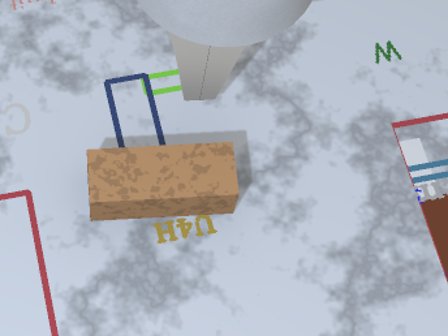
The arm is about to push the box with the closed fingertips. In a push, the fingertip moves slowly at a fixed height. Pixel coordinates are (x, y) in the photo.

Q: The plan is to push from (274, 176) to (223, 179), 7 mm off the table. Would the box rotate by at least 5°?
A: No
